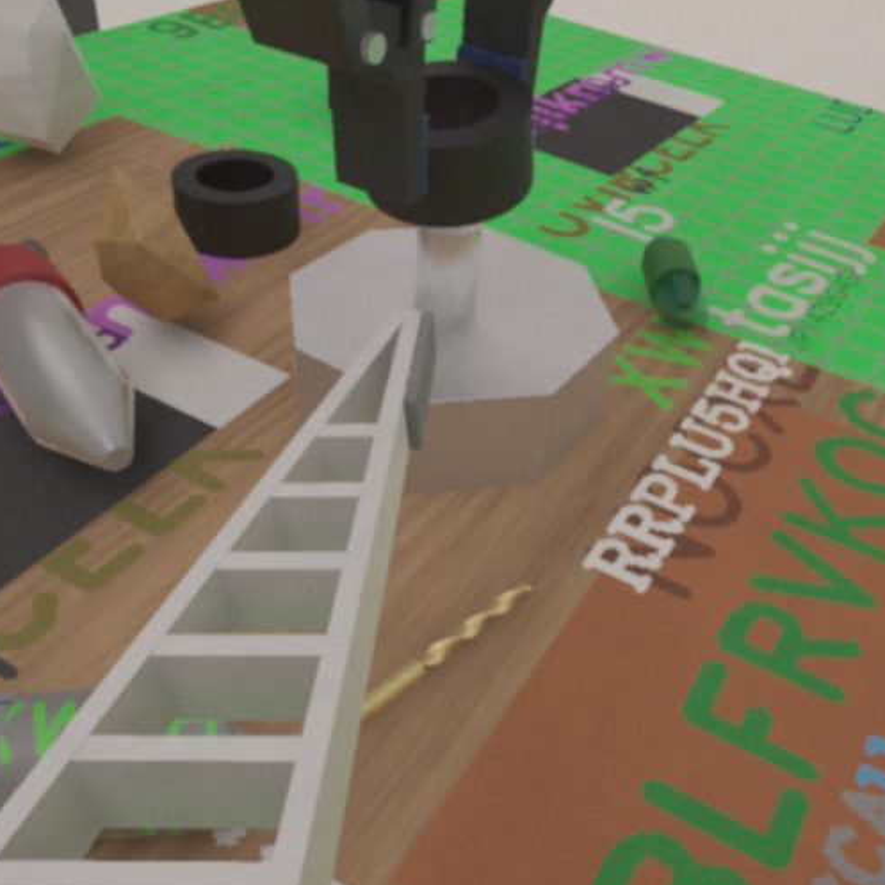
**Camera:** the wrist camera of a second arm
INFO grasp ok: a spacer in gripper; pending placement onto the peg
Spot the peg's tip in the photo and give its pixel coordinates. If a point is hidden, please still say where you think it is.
(450, 219)
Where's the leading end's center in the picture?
(449, 179)
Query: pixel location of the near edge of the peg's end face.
(449, 234)
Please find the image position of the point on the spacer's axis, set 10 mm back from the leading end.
(446, 137)
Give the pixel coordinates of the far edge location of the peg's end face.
(450, 204)
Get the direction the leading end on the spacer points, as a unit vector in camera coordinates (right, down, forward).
[0.01, 0.72, 0.70]
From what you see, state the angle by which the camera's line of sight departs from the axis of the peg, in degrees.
62
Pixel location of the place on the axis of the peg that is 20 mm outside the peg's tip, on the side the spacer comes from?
(455, 130)
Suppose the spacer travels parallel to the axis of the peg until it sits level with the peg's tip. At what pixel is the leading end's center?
(447, 220)
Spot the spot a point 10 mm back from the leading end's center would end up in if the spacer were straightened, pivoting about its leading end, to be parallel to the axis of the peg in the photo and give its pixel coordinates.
(452, 134)
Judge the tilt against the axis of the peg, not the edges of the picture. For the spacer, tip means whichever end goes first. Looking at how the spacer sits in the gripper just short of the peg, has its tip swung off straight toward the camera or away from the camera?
Its tip has swung 7° away from the camera.
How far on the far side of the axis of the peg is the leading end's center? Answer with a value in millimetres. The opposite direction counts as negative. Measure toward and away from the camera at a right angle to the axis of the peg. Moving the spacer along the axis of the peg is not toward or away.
-0.8
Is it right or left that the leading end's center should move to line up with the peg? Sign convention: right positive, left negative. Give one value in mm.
+0.5
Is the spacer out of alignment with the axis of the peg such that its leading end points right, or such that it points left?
Right
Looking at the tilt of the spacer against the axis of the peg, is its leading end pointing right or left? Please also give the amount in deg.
7° right
